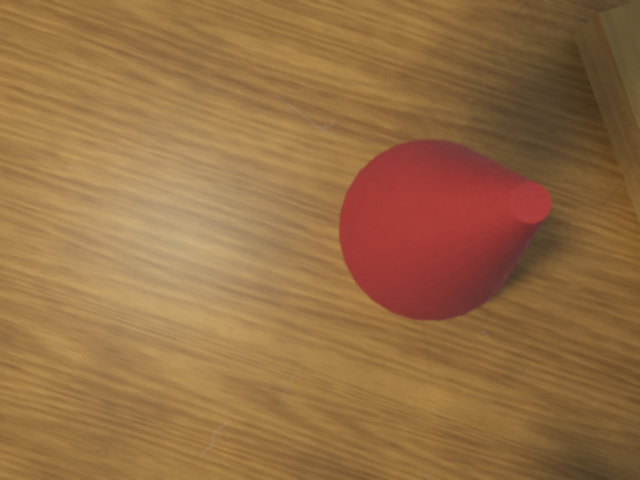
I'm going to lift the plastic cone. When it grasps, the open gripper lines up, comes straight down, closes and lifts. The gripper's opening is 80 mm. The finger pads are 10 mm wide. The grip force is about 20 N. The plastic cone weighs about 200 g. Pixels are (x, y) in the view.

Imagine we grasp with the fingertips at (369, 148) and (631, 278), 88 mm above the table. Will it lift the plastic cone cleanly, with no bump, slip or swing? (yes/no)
yes

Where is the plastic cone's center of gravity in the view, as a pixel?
(446, 224)
